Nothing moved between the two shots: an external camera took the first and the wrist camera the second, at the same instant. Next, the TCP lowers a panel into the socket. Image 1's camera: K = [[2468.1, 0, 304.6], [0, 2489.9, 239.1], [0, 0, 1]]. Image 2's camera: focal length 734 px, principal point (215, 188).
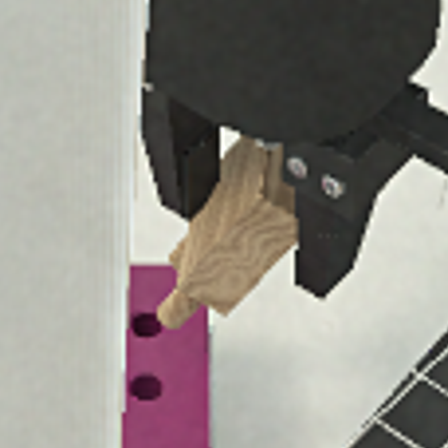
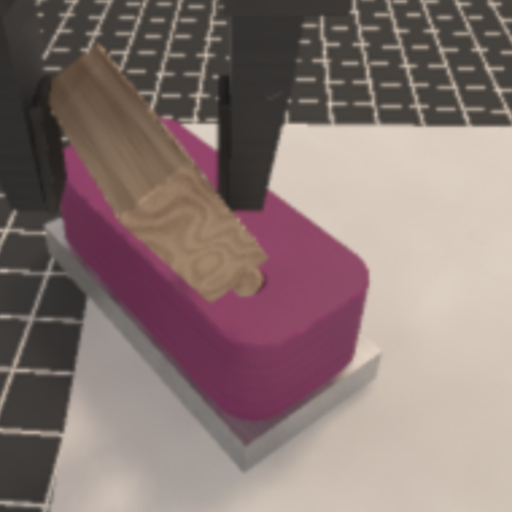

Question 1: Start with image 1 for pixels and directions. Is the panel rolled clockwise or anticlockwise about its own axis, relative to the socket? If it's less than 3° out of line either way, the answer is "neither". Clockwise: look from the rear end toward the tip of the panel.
clockwise
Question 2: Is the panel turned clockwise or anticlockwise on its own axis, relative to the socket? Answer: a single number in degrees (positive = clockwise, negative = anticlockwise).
10.5
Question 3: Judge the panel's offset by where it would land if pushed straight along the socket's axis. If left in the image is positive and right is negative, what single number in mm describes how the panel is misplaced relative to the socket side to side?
-6 mm
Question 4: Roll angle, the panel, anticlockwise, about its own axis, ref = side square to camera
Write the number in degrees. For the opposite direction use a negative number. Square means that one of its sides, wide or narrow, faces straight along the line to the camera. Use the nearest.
20.4
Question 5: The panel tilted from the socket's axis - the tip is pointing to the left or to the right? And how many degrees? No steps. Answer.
left, 31.5°
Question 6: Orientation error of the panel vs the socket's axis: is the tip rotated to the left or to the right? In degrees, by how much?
left, 31.5°
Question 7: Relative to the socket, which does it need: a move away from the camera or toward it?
toward
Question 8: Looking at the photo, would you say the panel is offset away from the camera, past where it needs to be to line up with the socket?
Yes
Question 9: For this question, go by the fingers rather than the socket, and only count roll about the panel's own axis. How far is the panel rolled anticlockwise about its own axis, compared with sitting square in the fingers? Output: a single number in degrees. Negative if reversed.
31.7
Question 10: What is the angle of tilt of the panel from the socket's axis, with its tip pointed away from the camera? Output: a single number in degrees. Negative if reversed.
-0.7
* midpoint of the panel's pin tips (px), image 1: (174, 290)
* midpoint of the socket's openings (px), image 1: (146, 354)
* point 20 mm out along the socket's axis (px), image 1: (145, 295)
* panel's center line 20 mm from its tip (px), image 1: (222, 237)
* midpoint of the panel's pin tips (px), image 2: (226, 252)
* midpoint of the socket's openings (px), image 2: (222, 257)
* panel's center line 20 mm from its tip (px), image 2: (184, 207)
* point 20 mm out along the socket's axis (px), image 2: (224, 187)
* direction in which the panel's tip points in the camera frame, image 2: [0.39, 0.48, 0.79]
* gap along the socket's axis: 11 mm
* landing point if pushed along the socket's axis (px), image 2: (224, 291)
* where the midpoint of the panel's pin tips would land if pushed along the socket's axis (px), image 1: (174, 323)
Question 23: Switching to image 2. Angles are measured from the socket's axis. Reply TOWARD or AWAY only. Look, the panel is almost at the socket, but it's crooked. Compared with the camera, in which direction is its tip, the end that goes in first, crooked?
AWAY
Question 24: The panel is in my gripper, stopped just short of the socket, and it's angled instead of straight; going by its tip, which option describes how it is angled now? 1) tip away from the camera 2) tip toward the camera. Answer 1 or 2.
1
